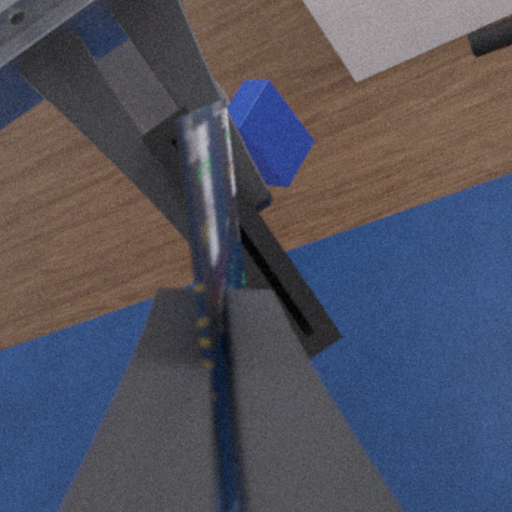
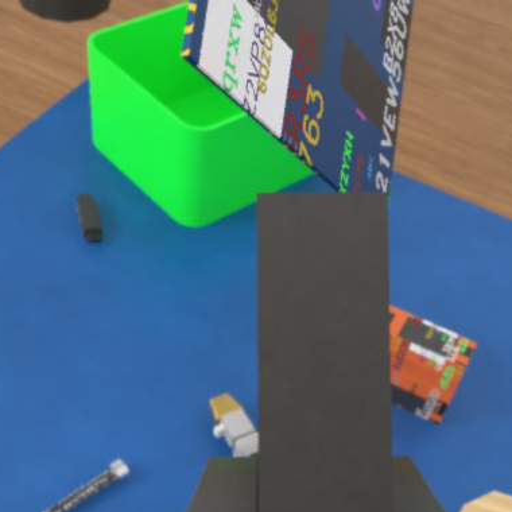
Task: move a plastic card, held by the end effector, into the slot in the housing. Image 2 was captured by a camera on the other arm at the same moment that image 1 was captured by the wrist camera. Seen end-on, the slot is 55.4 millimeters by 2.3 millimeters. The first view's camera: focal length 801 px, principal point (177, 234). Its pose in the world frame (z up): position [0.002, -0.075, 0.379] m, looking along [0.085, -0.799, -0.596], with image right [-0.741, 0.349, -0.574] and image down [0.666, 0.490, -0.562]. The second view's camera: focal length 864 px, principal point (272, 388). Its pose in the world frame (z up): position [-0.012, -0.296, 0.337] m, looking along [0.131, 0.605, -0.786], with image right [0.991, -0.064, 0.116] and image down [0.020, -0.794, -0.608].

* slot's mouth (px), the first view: (243, 237)
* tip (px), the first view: (237, 225)
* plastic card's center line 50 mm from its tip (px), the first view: (224, 284)
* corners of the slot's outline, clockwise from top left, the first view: (170, 141), (179, 135), (315, 331), (306, 337)
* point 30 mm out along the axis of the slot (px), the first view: (256, 254)
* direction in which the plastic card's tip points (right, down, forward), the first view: [0.11, -0.19, 0.98]
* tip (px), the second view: (305, 162)
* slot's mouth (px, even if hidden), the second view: (306, 270)
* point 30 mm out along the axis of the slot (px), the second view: (304, 45)
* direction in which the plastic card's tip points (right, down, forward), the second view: [-0.13, 0.99, -0.10]
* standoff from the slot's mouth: 12.6 mm
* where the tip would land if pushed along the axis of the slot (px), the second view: (306, 262)
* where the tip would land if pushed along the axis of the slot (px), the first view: (233, 220)

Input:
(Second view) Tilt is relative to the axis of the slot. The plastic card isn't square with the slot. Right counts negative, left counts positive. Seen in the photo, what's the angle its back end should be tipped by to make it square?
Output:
8.0°

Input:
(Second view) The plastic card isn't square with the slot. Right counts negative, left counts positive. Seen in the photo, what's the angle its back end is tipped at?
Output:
-8.0°

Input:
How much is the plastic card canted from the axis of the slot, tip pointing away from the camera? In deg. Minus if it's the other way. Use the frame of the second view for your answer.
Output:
-1.2

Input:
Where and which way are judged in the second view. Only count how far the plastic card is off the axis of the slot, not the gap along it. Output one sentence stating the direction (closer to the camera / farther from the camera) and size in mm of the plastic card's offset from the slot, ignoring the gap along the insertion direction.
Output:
The plastic card is 4.7 mm closer to the camera.

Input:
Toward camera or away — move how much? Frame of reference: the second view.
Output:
4.7 mm away from the camera.

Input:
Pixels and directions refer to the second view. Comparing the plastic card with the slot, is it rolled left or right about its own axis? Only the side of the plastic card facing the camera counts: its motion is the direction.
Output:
left

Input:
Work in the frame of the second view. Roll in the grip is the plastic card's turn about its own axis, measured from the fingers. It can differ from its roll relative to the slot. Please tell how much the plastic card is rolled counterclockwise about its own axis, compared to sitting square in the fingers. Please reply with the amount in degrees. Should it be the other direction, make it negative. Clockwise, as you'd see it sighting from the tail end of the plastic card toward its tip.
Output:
7.9
